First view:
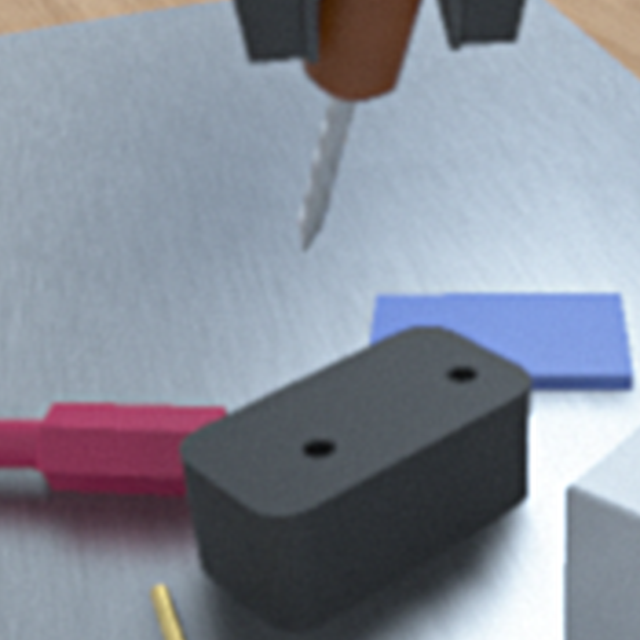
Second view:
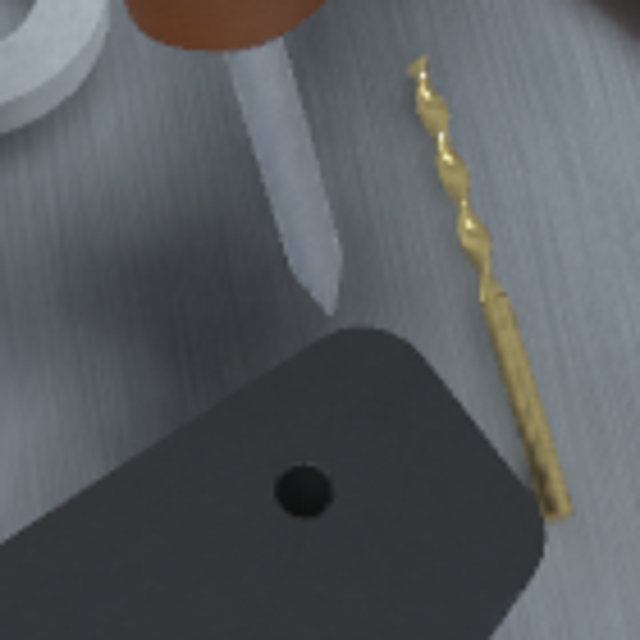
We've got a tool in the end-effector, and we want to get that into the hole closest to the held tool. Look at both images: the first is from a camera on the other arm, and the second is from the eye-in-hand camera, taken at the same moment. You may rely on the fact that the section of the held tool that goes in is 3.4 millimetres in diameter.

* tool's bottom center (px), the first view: (303, 251)
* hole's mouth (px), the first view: (318, 448)
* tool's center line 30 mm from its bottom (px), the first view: (351, 66)
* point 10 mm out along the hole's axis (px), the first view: (312, 389)
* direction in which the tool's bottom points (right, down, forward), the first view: [-0.29, 0.62, 0.73]
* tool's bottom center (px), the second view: (330, 312)
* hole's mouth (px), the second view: (304, 490)
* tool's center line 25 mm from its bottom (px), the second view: (250, 35)
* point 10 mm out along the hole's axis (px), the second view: (313, 448)
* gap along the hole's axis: 32.4 mm
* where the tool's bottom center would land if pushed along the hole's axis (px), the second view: (298, 474)
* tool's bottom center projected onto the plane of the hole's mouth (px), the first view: (322, 453)
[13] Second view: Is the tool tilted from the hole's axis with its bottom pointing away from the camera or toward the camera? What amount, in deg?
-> toward, 12°
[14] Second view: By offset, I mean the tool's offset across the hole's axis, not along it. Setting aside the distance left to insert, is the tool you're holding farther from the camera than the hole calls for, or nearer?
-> Farther
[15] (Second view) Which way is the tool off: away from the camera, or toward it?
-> away
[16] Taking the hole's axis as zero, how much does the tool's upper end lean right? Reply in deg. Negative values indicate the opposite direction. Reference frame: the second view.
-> -17
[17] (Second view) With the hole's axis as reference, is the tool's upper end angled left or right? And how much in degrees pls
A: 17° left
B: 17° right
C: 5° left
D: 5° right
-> A
